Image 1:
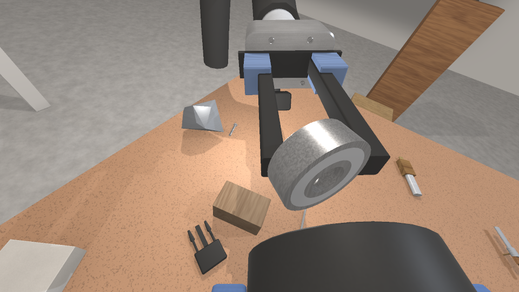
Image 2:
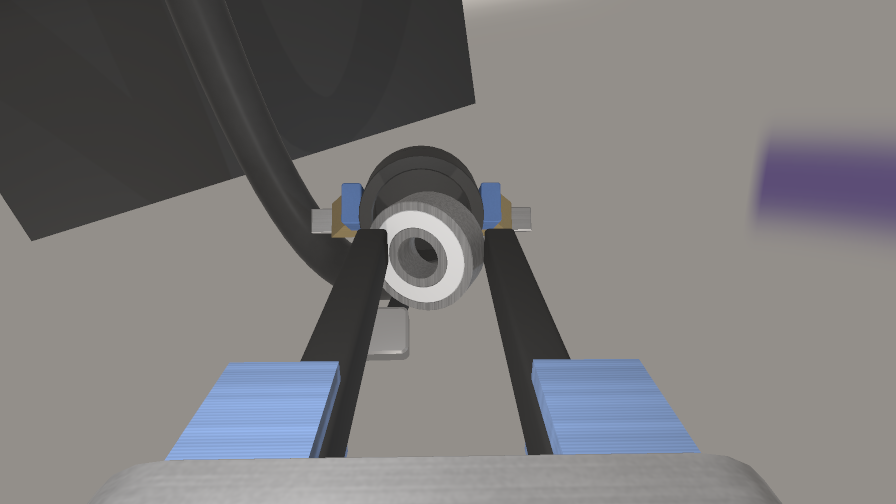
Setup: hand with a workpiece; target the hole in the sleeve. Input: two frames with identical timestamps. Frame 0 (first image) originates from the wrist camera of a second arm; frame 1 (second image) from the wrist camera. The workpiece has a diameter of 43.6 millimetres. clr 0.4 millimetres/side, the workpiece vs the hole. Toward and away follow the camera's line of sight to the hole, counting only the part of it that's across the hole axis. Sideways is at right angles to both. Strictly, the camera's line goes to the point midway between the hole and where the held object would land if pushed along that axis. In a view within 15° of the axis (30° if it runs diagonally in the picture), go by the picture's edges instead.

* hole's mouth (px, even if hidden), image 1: (335, 256)
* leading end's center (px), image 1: (327, 180)
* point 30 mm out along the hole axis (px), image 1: (315, 179)
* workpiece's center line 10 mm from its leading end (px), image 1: (314, 163)
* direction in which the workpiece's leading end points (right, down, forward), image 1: [0.41, 0.64, -0.65]
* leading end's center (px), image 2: (433, 244)
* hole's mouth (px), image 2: (421, 217)
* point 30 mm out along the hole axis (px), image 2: (421, 242)
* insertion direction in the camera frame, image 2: [-0.05, -0.39, 0.92]
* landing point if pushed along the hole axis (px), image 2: (432, 221)
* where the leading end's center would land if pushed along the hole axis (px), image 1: (351, 254)

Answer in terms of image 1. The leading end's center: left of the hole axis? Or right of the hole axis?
right

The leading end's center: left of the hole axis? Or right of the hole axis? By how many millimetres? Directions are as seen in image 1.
right, 4.9 mm

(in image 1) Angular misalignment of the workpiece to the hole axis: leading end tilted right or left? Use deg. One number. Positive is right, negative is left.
22
